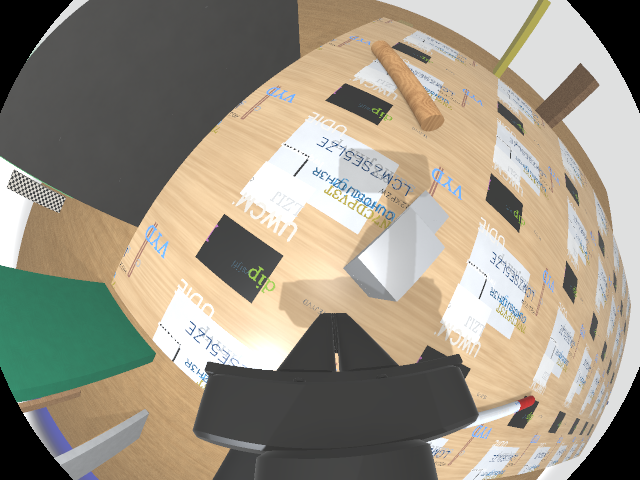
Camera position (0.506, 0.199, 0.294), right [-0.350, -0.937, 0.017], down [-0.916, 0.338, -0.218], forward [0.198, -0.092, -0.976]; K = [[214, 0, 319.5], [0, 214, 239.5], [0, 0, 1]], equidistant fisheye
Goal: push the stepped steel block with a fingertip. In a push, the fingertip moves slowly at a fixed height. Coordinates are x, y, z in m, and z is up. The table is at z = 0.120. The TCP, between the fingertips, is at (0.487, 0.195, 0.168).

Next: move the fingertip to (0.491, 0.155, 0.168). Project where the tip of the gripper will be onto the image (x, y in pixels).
(391, 282)

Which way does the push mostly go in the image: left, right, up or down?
right

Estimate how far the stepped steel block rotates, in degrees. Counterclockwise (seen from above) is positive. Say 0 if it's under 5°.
12

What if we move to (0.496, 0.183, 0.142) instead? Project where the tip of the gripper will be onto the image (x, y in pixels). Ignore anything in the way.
(342, 292)

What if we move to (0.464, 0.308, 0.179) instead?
(183, 393)

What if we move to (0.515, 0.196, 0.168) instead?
(315, 270)

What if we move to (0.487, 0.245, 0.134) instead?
(268, 330)
